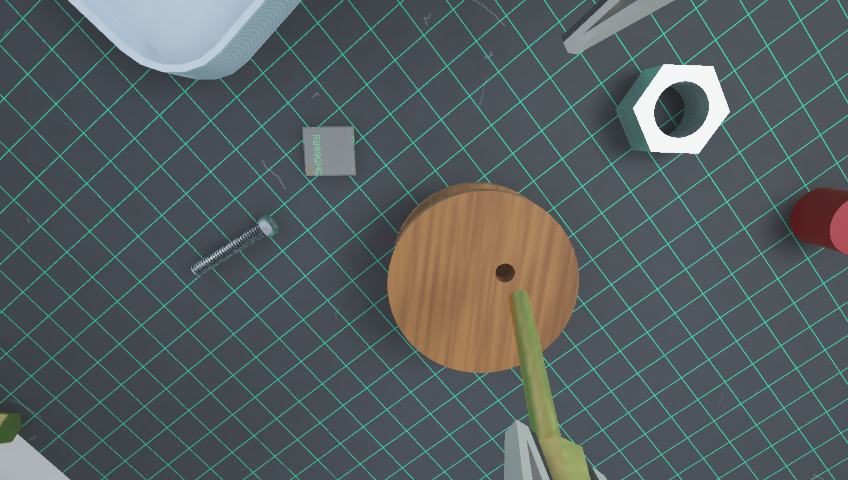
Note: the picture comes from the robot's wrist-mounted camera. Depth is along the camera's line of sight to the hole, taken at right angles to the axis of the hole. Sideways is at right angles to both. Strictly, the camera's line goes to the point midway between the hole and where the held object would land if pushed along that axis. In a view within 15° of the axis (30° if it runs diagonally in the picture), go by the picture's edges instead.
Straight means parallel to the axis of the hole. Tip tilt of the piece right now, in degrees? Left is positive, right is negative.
-13°
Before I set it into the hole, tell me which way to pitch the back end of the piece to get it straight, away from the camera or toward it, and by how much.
Toward the camera by 20°
